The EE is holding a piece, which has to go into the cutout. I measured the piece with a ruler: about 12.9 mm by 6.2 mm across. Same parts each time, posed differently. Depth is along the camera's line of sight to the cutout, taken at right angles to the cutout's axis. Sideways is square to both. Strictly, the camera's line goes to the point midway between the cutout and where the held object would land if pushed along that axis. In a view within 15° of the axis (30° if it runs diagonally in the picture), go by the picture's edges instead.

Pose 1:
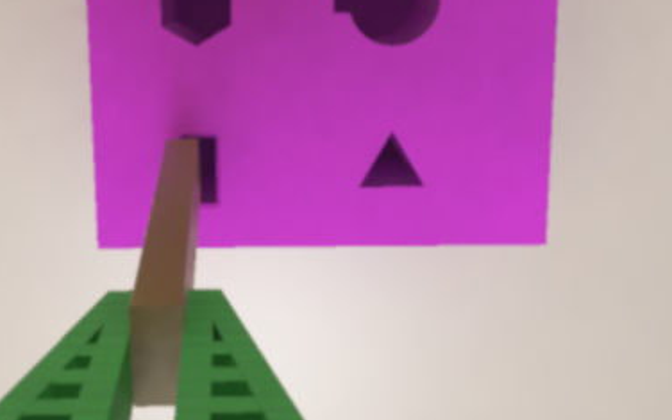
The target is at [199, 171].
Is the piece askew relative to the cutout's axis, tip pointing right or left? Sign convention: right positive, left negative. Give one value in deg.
-2
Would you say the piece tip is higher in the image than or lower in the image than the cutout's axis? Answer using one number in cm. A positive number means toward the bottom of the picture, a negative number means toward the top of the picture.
-0.02
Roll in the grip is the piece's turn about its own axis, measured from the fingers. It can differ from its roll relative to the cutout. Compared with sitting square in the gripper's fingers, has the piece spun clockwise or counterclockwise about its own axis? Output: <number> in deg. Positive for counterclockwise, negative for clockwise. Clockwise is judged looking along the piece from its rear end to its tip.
0
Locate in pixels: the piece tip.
[183, 172]

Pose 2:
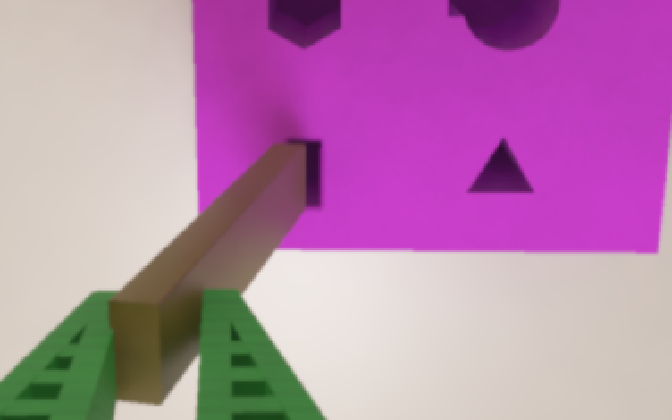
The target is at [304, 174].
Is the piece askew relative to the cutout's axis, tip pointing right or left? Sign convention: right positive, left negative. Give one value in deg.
10
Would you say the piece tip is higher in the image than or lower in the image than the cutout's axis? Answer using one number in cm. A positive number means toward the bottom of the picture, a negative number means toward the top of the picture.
-0.03
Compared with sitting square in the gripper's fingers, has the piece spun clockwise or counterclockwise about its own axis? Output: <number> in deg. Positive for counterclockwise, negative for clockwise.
0
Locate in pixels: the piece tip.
[289, 177]

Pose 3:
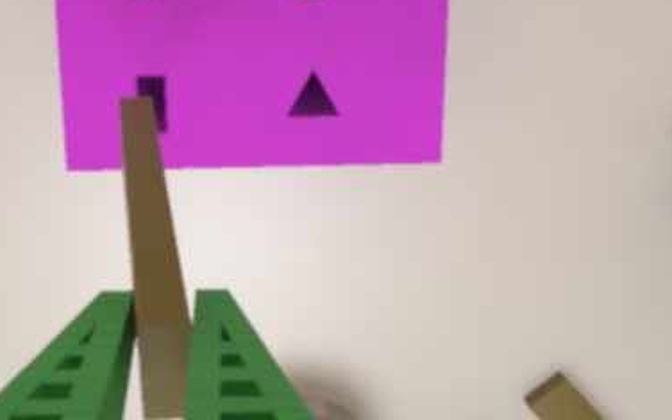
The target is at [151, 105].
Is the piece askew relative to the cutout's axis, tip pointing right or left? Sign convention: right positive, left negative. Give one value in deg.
-6
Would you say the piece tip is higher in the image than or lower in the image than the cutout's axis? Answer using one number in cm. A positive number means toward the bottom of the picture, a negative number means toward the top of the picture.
-0.47
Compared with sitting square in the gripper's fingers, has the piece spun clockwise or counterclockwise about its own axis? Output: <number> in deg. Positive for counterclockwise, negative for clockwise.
0
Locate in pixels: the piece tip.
[136, 130]

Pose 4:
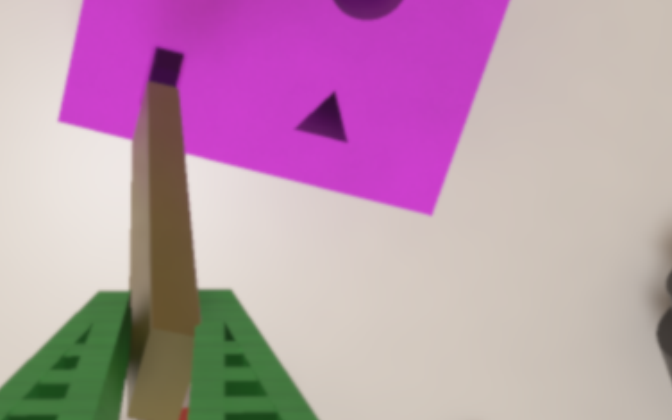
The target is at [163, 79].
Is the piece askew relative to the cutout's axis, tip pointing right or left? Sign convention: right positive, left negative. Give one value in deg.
-5
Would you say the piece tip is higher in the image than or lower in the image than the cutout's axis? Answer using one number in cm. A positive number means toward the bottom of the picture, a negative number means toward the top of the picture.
-0.21
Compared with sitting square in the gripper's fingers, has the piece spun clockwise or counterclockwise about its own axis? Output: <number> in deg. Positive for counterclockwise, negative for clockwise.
-16
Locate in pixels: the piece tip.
[155, 116]

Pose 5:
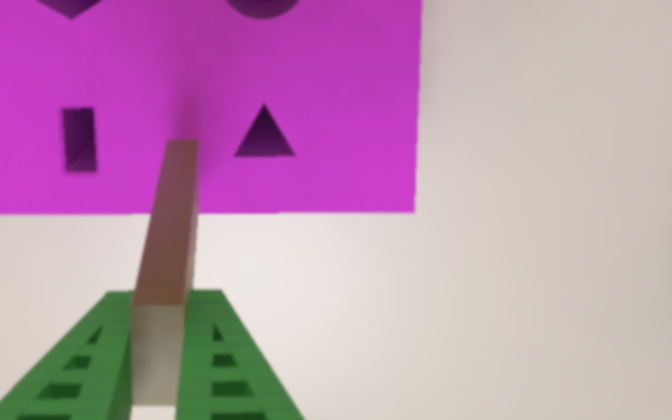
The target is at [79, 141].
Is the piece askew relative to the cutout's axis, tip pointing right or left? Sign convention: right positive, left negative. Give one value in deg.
-3
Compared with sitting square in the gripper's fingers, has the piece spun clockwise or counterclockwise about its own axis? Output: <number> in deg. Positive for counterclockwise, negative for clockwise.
-1
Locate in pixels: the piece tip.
[183, 172]

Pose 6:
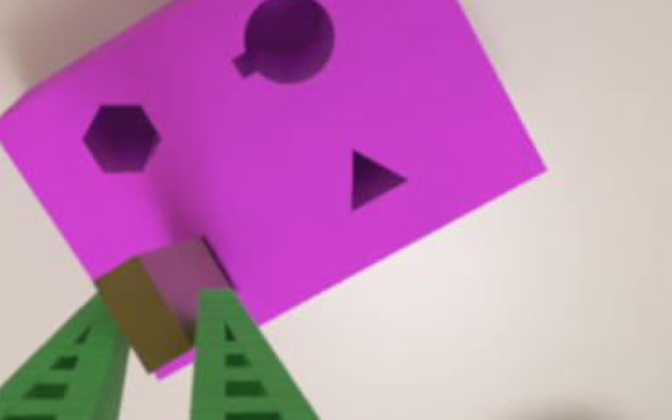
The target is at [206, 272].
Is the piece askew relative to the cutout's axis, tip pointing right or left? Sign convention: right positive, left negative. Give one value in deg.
4
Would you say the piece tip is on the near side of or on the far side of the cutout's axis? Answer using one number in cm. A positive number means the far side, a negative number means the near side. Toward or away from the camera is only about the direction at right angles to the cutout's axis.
-0.14
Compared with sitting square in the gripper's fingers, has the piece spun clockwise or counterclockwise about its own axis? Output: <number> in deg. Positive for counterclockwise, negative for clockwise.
30
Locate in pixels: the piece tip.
[202, 271]
